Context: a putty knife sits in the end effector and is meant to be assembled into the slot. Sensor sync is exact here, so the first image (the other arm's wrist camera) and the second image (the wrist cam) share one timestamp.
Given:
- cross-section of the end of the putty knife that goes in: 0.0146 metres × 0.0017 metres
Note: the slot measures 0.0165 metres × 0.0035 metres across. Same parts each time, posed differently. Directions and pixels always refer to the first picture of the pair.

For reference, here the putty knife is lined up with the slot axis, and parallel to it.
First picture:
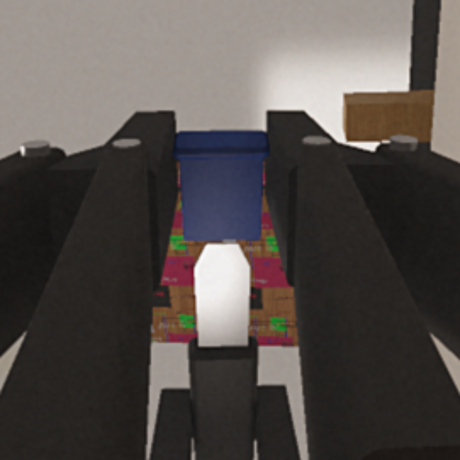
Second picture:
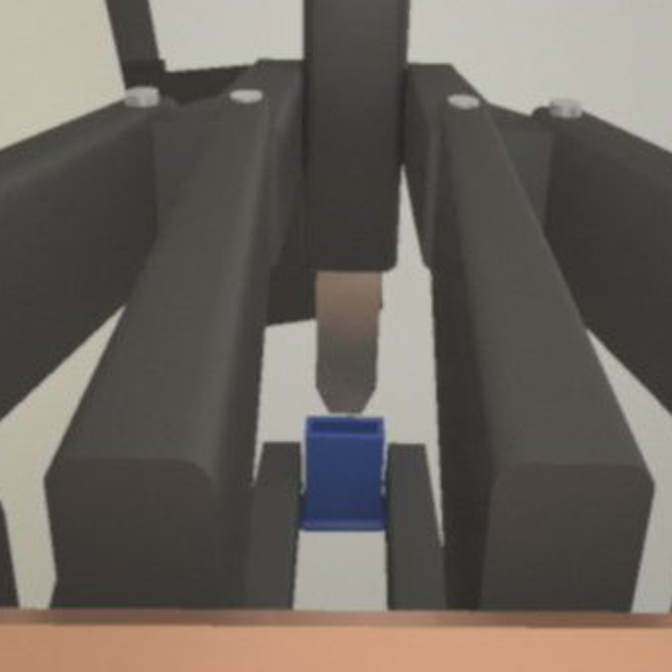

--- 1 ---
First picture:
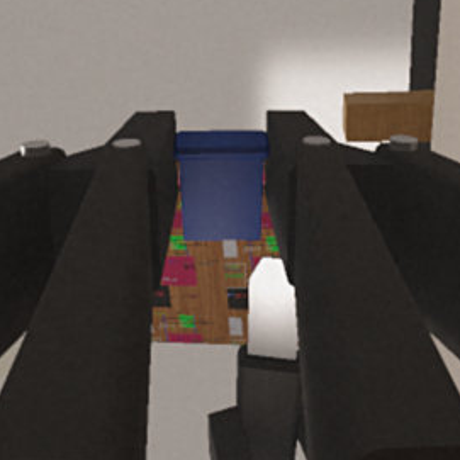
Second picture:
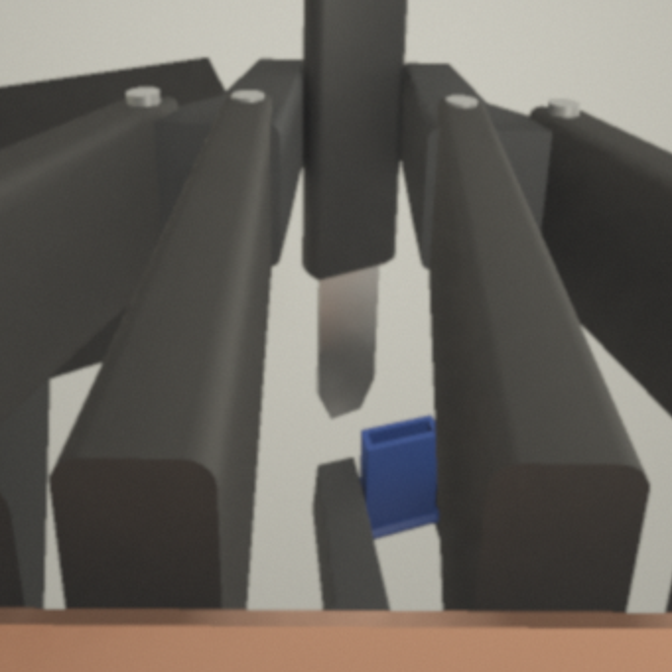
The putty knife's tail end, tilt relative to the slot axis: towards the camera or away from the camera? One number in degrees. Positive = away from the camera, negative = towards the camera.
0
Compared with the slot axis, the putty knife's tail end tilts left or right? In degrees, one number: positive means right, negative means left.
0
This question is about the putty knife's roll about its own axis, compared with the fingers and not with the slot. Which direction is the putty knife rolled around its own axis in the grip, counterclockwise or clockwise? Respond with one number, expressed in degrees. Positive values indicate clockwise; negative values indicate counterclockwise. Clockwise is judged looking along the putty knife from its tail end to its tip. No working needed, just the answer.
-25
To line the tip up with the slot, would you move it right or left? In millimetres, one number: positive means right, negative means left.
-14.8
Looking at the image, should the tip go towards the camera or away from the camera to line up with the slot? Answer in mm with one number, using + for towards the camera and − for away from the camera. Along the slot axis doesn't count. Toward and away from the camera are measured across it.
1.0
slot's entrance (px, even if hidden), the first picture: [222, 231]
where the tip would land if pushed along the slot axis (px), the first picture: [279, 231]
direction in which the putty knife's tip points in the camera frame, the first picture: [0.01, -0.87, -0.50]

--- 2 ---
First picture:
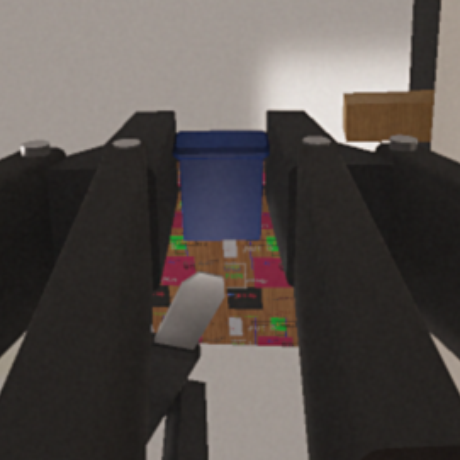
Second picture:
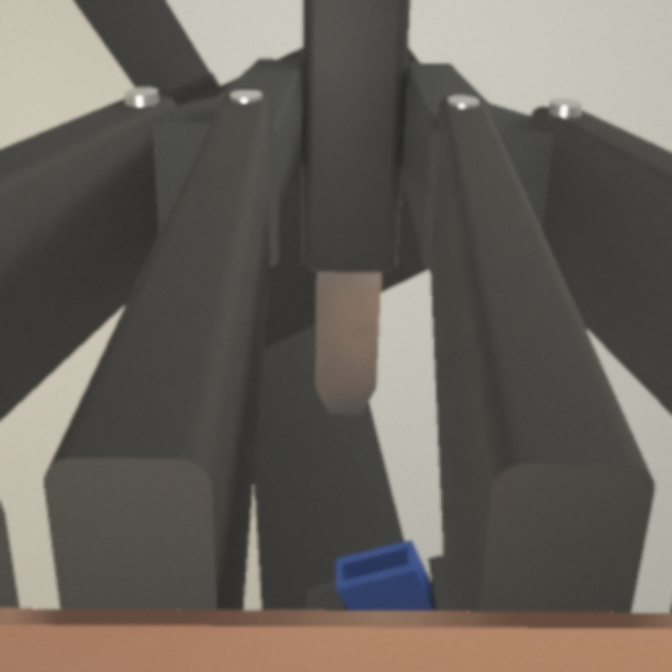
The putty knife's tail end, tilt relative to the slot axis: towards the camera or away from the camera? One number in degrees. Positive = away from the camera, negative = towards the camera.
6
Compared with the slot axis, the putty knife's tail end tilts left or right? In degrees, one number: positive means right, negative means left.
-20
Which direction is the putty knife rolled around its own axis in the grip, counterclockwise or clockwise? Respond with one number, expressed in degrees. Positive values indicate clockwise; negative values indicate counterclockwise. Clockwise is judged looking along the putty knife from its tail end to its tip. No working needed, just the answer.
0
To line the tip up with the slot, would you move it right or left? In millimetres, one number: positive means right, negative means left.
3.2
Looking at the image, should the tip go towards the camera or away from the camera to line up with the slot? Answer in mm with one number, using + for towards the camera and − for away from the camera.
15.0
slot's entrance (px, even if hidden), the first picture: [222, 231]
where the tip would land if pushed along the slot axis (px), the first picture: [209, 195]
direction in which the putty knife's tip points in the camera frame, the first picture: [0.36, -0.77, -0.53]
